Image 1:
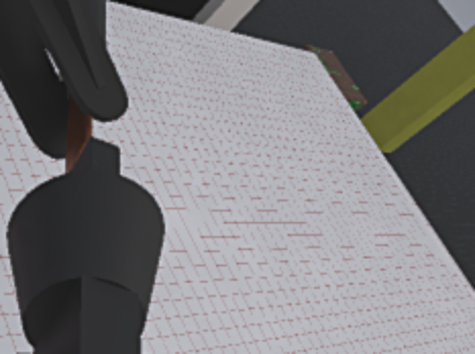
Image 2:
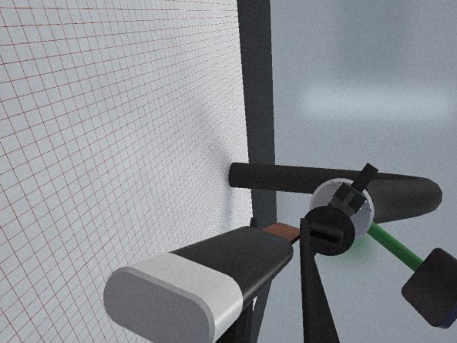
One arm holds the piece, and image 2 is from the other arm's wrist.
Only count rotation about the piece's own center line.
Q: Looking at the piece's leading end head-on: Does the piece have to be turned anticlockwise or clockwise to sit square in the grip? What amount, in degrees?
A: 23.4° clockwise

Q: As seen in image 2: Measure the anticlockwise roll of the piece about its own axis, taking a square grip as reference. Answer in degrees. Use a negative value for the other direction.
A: +23.4

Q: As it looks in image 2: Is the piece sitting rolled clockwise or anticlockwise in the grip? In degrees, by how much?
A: 23.4° anticlockwise
